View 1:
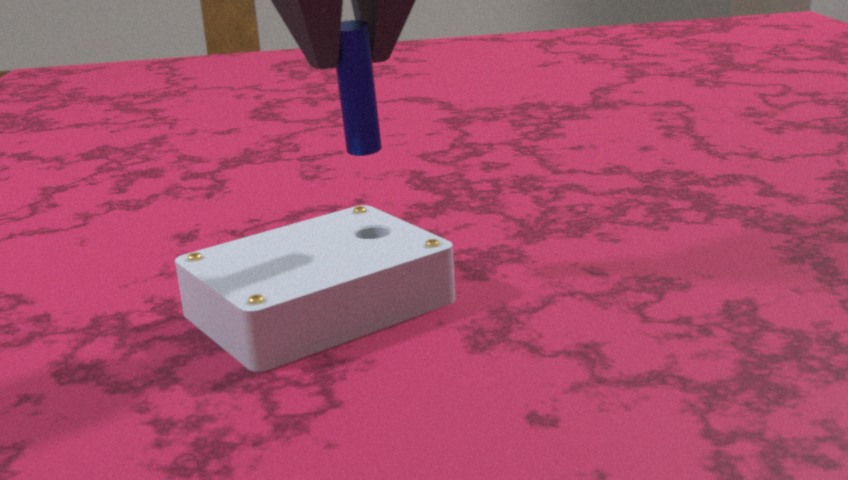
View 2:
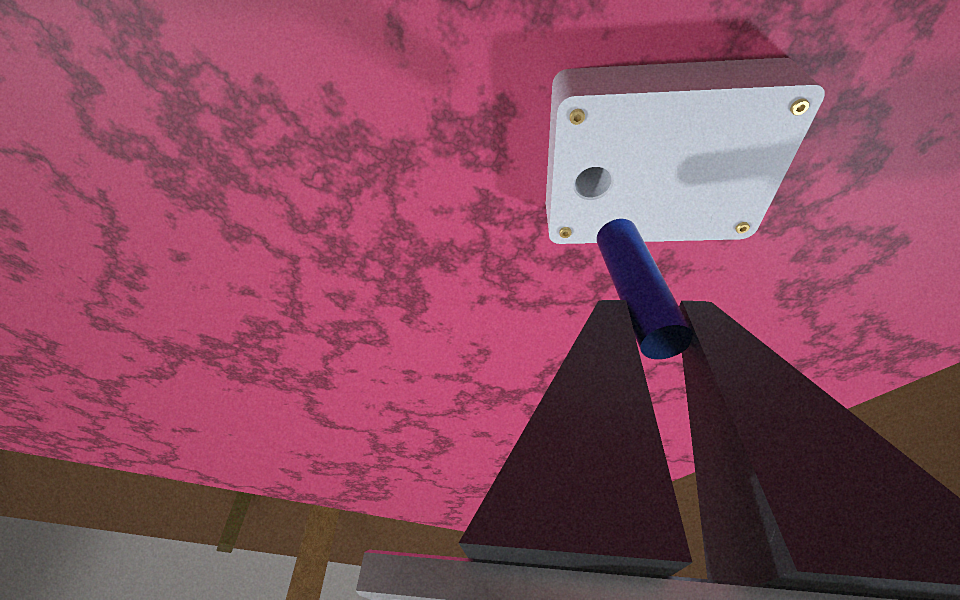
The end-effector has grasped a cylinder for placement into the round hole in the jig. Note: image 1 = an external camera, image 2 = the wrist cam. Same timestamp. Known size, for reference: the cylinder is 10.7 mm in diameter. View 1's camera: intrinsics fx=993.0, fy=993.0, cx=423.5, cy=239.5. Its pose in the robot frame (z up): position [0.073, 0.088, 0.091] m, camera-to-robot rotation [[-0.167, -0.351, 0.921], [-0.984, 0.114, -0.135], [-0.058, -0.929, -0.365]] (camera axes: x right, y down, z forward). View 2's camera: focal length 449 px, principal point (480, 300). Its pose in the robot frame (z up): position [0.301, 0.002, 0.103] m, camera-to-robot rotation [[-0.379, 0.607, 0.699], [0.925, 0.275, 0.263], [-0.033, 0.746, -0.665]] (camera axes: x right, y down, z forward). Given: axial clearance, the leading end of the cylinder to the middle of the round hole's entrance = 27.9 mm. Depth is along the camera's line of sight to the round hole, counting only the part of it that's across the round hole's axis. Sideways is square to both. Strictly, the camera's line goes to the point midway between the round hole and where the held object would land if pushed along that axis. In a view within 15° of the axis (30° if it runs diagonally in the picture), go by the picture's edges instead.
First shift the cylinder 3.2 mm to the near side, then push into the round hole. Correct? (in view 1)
Not yet. That move goes the wrong way. Swing the cylinder's tail end 6.6° to the far side, pivoting on its leading end. Shift the cylinder 3.2 mm to the far side. Then slide it straight in.
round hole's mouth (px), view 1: (372, 231)
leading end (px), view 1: (364, 148)
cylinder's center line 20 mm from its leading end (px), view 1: (356, 85)
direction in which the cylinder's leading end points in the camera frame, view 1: [0.08, 0.88, 0.47]
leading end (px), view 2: (616, 235)
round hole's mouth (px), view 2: (593, 183)
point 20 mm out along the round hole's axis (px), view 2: (602, 224)
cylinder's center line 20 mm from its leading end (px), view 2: (639, 285)
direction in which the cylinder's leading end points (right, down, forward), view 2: [-0.05, -0.68, 0.73]
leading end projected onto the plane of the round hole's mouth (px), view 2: (601, 176)
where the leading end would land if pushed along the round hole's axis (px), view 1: (371, 235)
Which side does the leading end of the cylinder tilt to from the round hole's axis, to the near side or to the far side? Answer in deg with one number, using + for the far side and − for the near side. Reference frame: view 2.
2.8
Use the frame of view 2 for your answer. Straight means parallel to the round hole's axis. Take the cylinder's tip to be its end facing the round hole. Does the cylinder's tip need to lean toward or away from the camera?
It needs to lean toward the camera.
